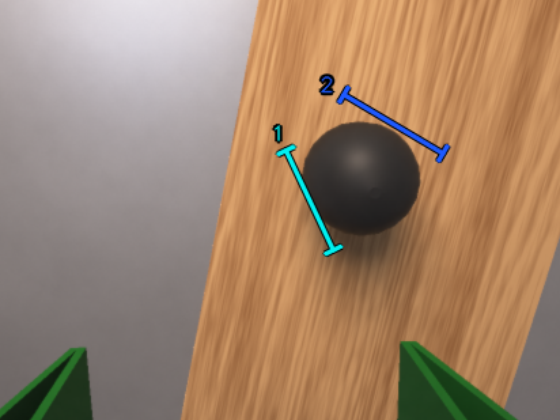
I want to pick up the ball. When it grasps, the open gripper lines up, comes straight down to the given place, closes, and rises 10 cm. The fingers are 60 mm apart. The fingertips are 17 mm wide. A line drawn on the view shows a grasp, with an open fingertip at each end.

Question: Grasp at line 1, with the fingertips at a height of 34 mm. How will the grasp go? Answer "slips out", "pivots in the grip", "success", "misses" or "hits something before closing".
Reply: slips out
